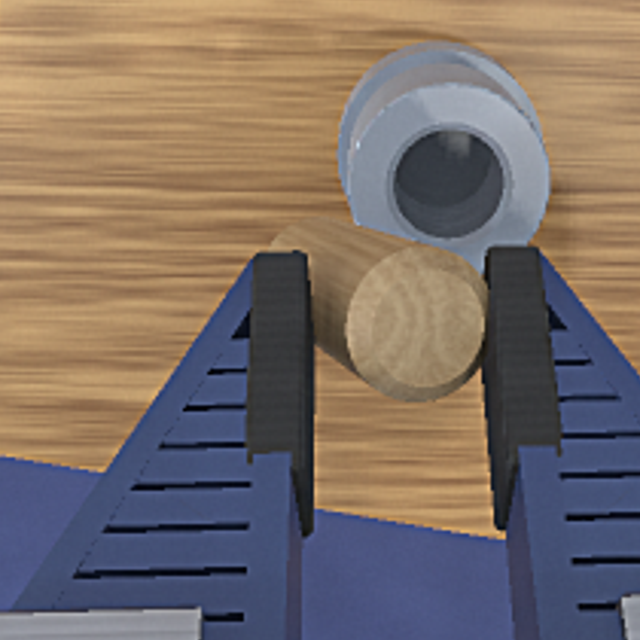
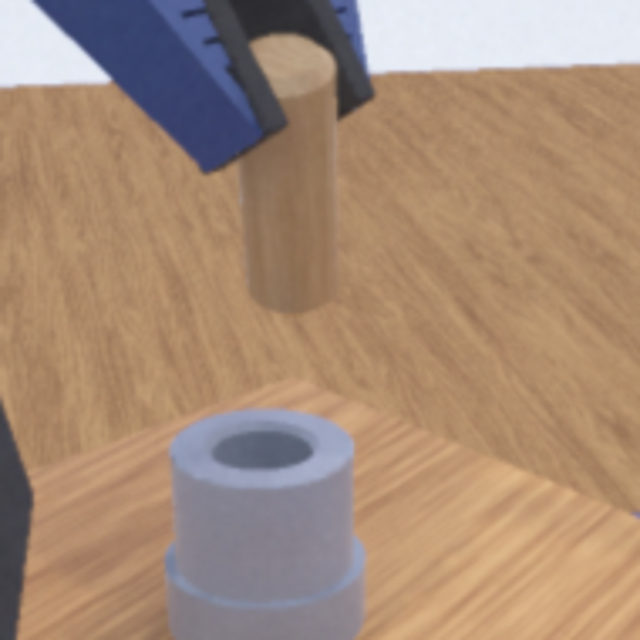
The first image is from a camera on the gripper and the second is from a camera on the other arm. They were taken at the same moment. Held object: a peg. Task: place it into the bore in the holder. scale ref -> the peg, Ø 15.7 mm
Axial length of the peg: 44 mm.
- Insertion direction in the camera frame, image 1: [-0.02, -0.40, 0.92]
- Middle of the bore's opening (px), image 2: (262, 445)
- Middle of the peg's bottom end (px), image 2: (293, 292)
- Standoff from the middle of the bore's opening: 19 mm
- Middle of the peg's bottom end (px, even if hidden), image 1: (315, 273)
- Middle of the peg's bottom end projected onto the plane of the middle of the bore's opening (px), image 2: (295, 397)
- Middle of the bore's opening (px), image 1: (449, 187)
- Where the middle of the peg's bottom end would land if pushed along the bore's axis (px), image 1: (321, 233)

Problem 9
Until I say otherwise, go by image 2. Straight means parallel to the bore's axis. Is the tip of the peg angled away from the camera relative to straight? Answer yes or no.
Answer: yes

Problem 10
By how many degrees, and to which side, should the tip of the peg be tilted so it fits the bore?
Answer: 2° to the left

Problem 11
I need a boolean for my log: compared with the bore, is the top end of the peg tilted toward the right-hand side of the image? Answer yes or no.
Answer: no

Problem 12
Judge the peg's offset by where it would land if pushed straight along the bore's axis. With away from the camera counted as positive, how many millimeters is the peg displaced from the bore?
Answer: 20 mm

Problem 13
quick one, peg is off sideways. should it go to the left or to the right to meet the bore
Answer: to the left
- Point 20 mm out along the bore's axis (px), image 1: (459, 223)
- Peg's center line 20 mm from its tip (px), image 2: (288, 194)
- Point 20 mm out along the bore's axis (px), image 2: (258, 329)
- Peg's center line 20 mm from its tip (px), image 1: (358, 294)

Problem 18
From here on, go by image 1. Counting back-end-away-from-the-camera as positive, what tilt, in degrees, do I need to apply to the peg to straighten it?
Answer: 10 degrees

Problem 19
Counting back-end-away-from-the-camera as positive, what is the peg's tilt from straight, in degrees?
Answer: -10 degrees

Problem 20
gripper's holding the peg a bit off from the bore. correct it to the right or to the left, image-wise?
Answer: to the right

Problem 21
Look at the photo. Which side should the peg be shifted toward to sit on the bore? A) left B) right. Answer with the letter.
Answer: B

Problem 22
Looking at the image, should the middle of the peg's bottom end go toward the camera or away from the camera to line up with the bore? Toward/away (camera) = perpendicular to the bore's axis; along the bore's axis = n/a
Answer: Toward
